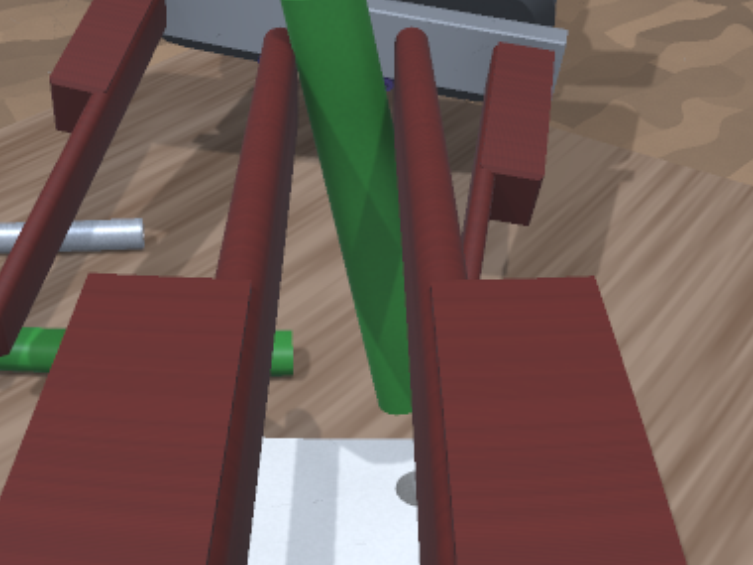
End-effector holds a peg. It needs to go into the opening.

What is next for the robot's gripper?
Swing the peg's rear end 12 degrees to the right, pivoting on its tip. Shift the peg 4.5 mm to the right and 4.2 mm toward the viewer. Then push it straight in.
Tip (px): (412, 396)
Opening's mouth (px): (432, 488)
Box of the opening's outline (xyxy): [395, 469, 469, 507]
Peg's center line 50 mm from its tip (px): (355, 142)
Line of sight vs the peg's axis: 49 degrees
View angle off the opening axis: 45 degrees
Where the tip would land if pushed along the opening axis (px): (407, 470)
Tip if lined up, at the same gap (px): (438, 414)
